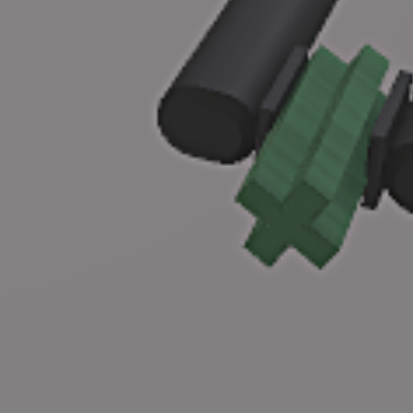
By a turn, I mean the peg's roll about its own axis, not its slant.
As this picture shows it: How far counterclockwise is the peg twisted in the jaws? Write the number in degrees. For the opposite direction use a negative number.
-29.7
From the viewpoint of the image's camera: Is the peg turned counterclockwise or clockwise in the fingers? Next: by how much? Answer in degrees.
clockwise, 29.7 degrees
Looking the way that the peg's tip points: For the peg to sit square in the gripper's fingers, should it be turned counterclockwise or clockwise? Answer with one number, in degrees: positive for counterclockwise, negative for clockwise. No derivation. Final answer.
-29.7
